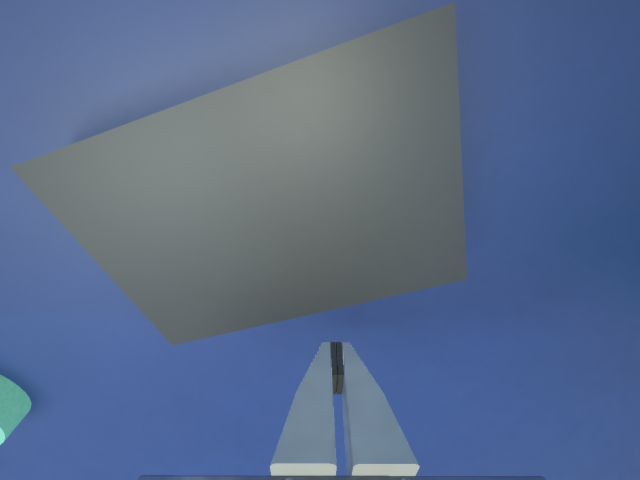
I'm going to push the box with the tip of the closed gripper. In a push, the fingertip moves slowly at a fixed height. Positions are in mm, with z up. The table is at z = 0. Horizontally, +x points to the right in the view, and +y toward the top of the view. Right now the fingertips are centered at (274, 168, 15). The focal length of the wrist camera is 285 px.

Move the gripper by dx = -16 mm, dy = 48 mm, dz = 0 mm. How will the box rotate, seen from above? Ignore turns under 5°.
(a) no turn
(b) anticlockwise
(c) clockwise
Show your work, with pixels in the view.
The push goes from (335, 351) to (299, 272).
In the view, it goes mostly up.
The center of mass is at (271, 214). Projected to the push's height, it's at (270, 220).
The push's line passes through the center of mass.
Pushing up, through the center of mass, slides it with almost no turn.
Answer: a
